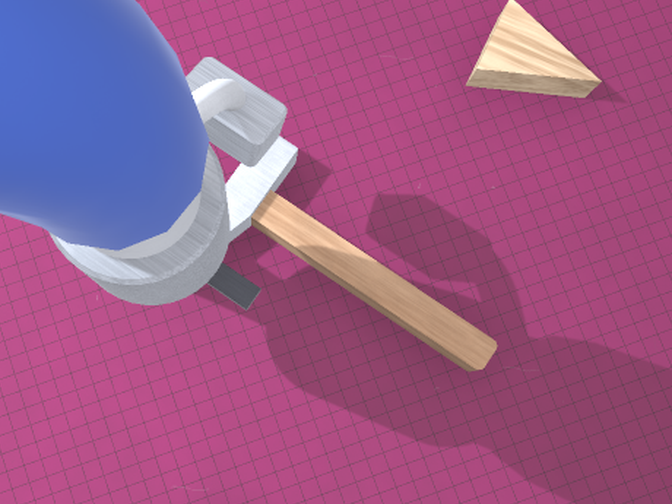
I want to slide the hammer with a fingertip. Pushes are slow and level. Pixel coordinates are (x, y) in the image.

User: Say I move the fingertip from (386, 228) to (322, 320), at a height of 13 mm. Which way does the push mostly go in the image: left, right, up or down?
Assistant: down

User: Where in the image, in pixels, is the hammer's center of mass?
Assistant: (261, 201)

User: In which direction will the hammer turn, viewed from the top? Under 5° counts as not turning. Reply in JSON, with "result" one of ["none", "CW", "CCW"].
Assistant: {"result": "CW"}
